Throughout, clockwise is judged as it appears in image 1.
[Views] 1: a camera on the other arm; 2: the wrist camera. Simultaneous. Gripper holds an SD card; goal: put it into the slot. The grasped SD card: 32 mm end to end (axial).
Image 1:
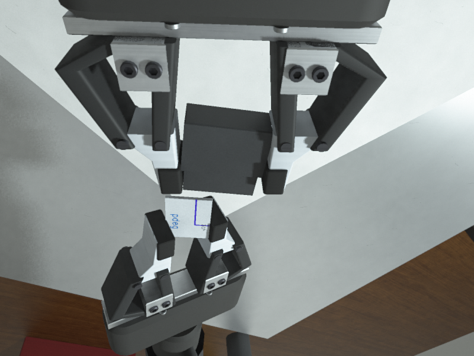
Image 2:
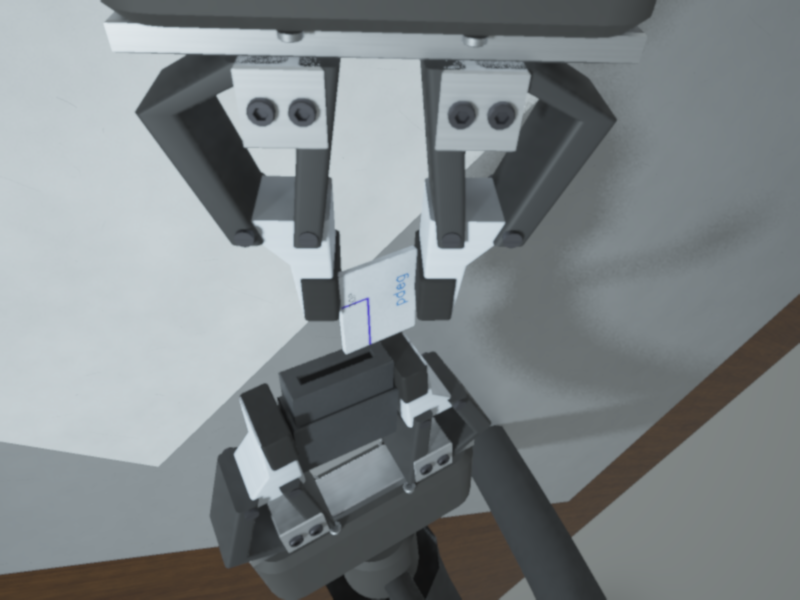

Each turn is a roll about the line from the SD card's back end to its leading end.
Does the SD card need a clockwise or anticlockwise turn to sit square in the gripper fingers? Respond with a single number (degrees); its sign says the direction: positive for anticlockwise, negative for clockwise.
27
